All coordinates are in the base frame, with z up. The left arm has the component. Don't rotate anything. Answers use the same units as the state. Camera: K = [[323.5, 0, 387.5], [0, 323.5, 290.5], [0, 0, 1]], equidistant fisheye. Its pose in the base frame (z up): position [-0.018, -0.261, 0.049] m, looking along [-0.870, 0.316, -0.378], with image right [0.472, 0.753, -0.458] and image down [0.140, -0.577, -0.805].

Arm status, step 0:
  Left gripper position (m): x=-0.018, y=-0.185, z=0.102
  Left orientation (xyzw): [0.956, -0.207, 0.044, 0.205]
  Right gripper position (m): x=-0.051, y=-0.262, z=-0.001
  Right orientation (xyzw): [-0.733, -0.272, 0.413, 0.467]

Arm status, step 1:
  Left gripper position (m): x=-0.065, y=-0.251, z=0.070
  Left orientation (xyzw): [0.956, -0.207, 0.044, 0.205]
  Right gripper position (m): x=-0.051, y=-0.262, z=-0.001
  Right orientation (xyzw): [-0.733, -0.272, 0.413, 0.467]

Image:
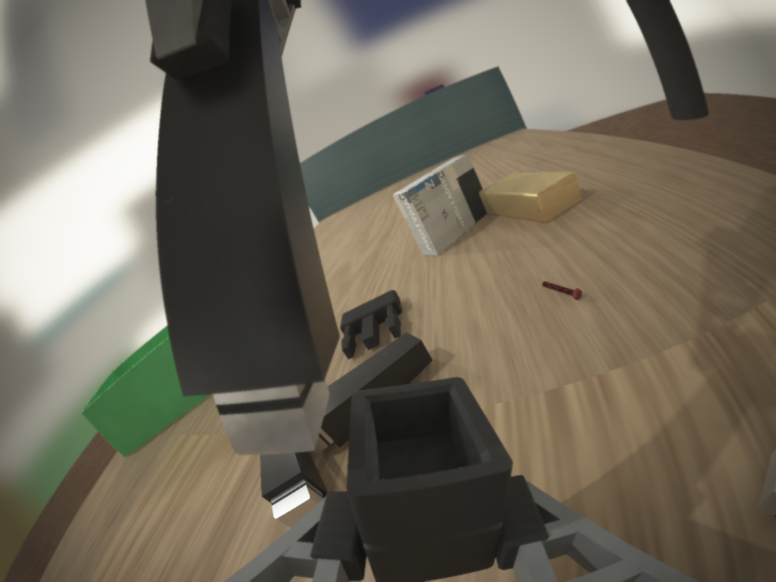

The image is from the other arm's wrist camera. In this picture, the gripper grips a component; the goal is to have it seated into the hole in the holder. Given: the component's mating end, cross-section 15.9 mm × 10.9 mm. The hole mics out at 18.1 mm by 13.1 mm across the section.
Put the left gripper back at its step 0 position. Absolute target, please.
x=-0.018, y=-0.185, z=0.102
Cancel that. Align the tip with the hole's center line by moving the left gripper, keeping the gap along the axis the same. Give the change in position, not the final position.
x=0.009, y=0.015, z=-0.007
